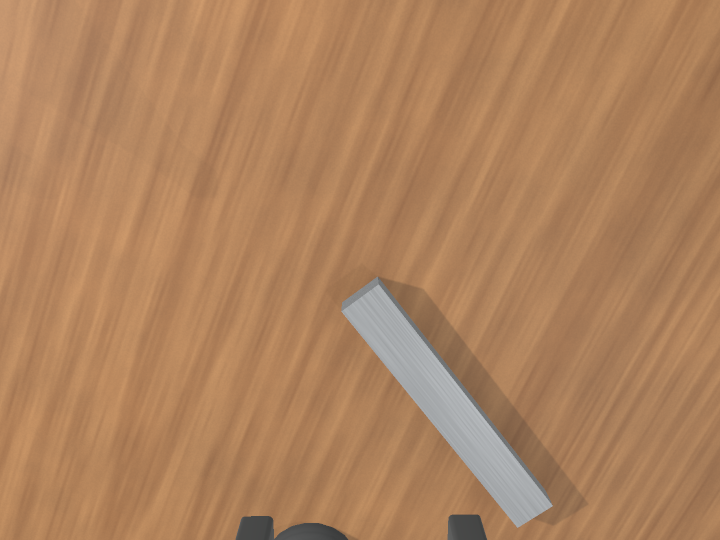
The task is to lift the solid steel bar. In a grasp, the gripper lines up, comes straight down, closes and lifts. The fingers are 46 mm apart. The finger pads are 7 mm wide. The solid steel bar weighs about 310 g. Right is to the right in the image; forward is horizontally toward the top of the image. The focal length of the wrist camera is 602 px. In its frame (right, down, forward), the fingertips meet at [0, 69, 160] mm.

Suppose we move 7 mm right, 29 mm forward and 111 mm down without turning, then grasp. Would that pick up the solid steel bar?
No

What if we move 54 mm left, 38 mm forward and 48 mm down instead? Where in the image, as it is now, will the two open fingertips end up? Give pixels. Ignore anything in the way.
[125, 332] and [266, 331]

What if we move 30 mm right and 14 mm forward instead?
[387, 483] and [565, 482]
